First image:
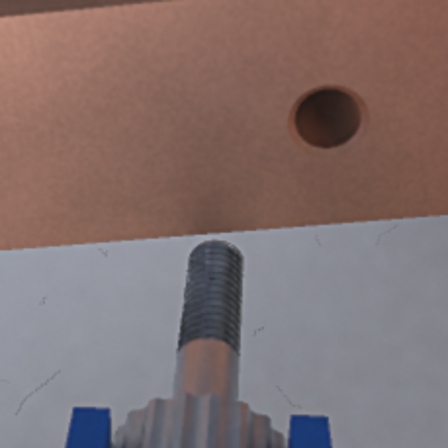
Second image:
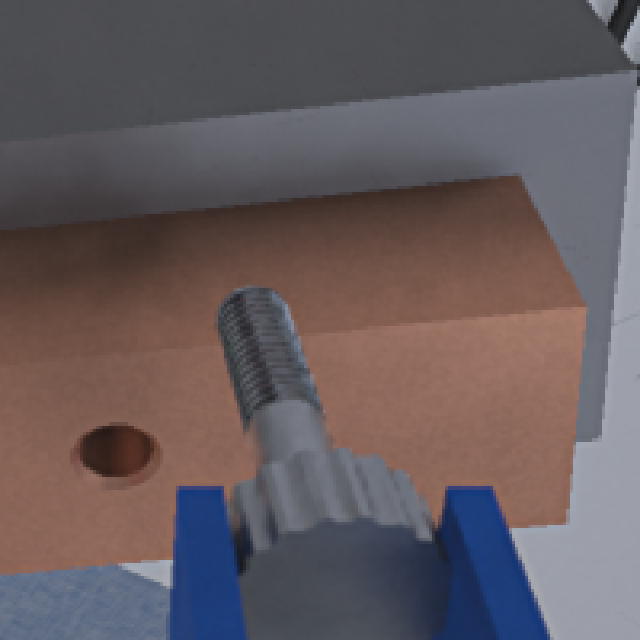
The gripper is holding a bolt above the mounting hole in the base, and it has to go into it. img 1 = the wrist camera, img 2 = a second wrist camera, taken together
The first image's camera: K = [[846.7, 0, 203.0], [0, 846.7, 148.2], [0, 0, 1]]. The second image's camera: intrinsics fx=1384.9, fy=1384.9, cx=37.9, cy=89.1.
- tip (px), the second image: x=251, y=314
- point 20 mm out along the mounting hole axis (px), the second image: x=125, y=601
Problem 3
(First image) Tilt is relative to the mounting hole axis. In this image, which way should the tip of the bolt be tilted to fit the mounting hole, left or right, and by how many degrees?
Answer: Left, 3 degrees
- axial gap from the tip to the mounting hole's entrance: 0.5 mm
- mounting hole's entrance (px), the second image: x=116, y=457
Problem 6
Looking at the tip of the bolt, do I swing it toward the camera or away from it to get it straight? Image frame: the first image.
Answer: Away
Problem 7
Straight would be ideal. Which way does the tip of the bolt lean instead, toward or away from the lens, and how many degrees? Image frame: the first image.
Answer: Toward the lens, 5°
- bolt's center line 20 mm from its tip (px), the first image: x=207, y=367
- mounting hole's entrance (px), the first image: x=328, y=122
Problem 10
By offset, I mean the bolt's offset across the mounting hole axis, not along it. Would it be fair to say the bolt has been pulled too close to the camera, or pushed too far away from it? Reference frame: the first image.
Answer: pushed
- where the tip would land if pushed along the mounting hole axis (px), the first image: x=216, y=258
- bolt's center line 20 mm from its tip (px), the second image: x=289, y=439
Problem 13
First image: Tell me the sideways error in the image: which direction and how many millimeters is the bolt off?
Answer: Left, 16.8 mm
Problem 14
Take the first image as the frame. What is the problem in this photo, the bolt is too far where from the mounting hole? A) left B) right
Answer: A
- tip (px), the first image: x=216, y=260
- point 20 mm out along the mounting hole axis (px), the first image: x=348, y=203
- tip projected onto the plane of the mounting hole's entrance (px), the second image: x=250, y=311
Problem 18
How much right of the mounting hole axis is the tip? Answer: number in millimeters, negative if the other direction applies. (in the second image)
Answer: 16.8
